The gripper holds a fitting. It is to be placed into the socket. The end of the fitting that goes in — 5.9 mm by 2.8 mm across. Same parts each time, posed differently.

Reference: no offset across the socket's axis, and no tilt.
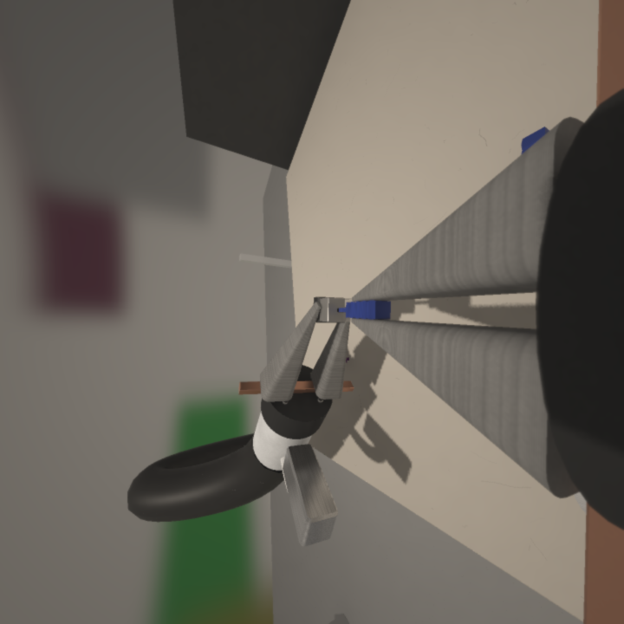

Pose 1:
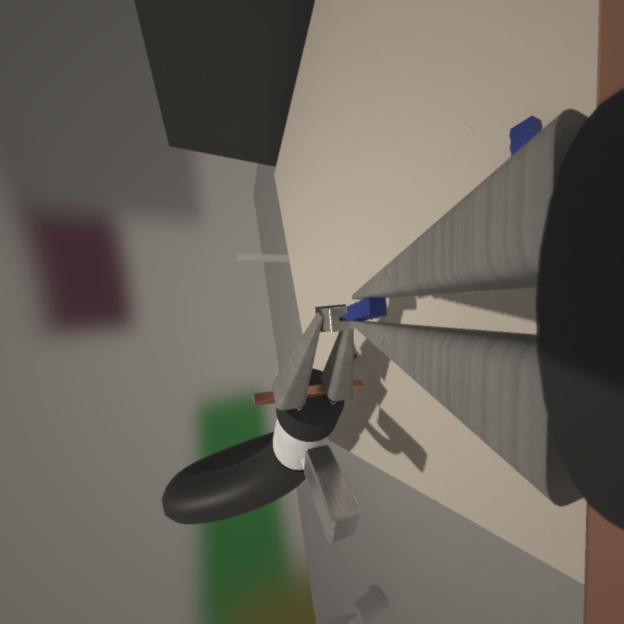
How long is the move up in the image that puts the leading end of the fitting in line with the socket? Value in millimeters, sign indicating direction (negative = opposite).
-1.8
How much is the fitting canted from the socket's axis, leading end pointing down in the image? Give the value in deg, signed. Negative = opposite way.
8
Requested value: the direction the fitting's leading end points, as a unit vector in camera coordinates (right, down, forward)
[-0.20, 0.14, 0.97]

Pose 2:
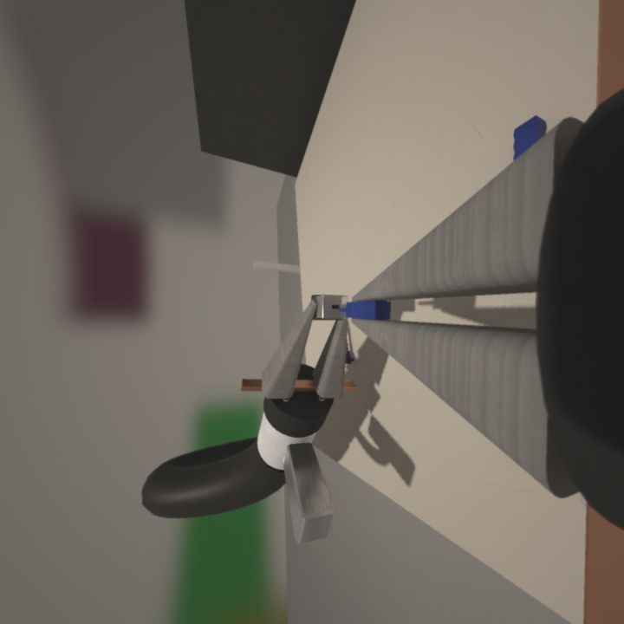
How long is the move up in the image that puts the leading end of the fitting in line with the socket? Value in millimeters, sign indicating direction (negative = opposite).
2.7
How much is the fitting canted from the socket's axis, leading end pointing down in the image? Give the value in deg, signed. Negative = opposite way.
-2
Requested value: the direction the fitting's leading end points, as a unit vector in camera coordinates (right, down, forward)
[-0.31, -0.01, 0.95]

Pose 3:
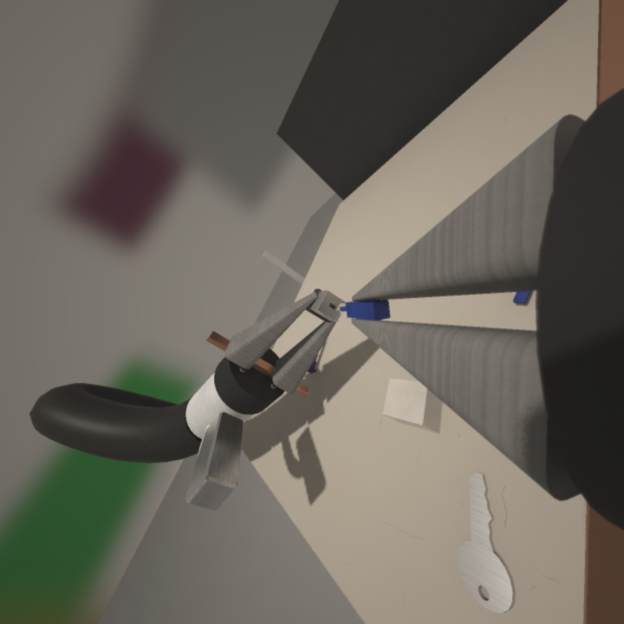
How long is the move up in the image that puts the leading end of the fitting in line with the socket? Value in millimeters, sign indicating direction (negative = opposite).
1.0
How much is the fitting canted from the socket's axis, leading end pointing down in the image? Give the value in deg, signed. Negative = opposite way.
0
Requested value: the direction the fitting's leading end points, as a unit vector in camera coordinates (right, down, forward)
[-0.28, -0.04, 0.96]

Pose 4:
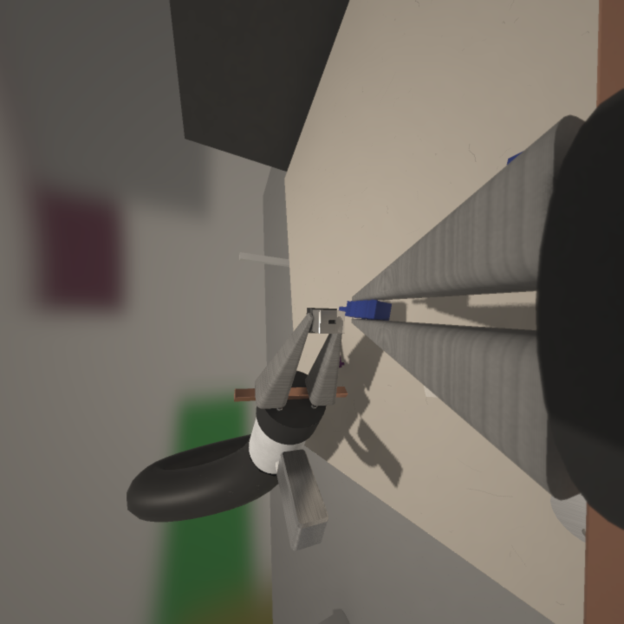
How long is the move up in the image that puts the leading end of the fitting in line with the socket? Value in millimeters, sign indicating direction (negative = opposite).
-9.3
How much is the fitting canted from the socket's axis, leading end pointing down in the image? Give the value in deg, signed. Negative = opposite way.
-1
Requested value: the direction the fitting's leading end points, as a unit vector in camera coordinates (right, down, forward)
[-0.31, -0.03, 0.95]

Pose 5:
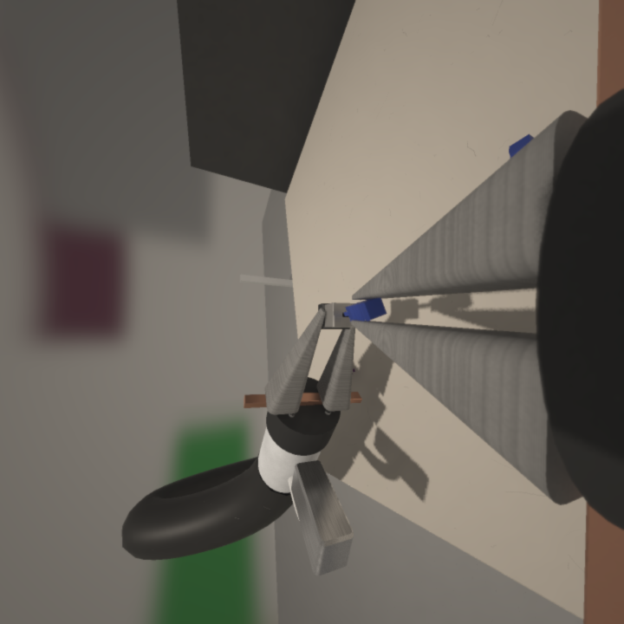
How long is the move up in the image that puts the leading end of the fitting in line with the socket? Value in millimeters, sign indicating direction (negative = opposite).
-1.1
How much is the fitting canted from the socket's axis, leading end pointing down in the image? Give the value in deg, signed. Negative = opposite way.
0
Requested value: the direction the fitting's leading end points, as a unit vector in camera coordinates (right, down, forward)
[-0.14, 0.05, 0.99]

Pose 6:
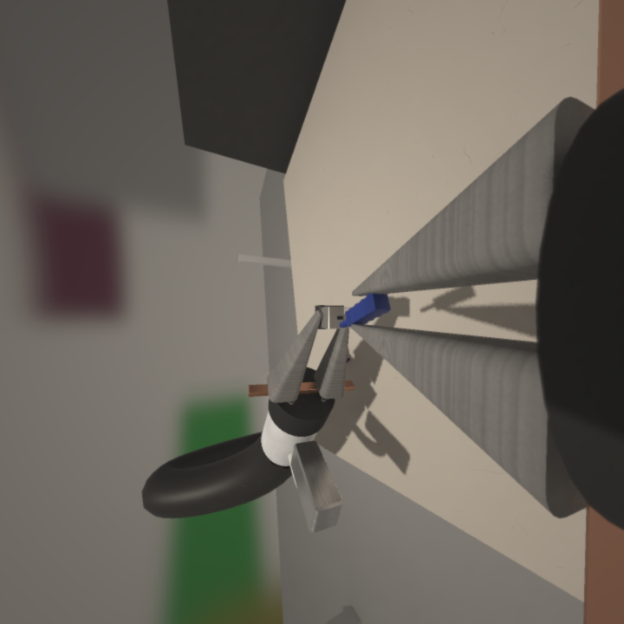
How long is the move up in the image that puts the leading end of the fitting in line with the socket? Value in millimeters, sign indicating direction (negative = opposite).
5.3
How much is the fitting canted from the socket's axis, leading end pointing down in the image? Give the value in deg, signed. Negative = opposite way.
20
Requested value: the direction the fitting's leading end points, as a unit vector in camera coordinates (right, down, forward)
[-0.30, 0.33, 0.89]

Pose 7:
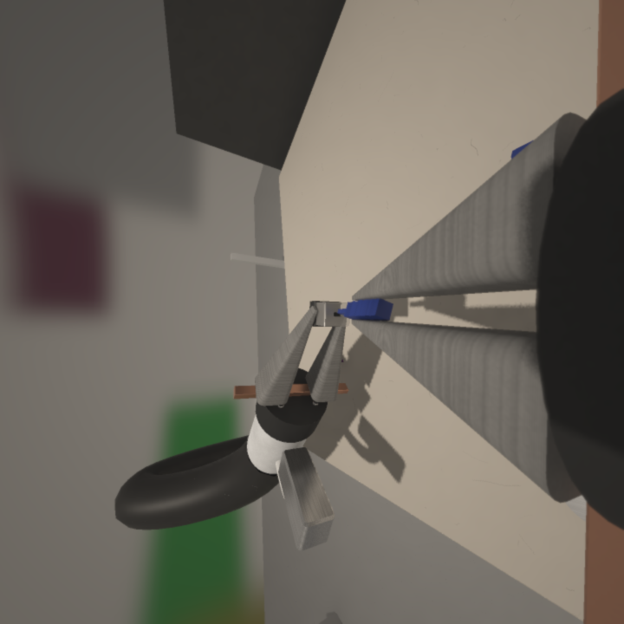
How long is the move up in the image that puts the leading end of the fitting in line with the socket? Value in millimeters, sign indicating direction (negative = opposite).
-1.5
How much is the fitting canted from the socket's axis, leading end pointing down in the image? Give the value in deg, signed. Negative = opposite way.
3
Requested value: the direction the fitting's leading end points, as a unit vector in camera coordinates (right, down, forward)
[-0.35, 0.04, 0.93]
